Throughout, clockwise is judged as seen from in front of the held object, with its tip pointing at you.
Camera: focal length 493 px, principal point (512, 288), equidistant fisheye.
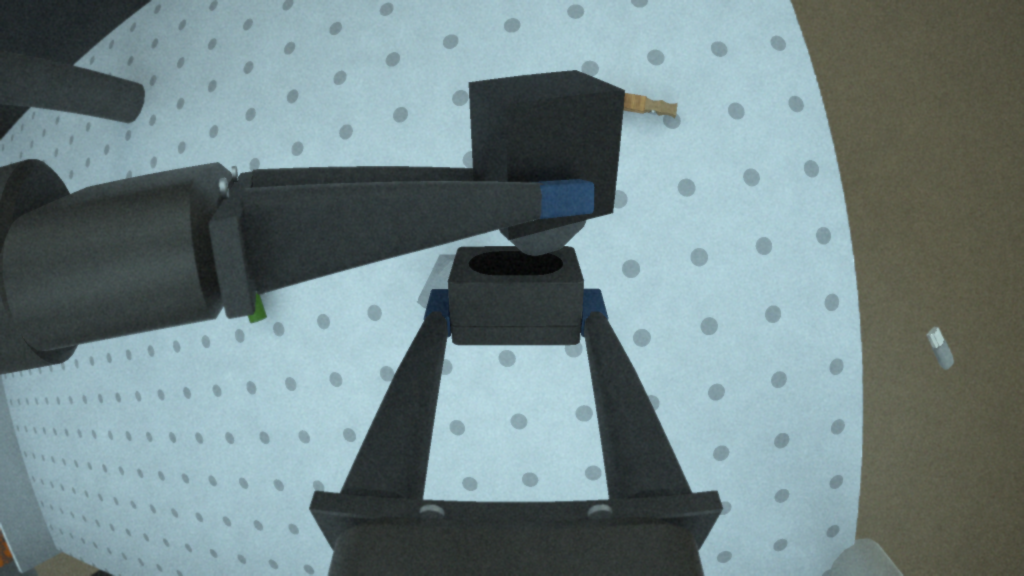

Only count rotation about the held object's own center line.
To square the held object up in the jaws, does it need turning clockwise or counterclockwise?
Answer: clockwise
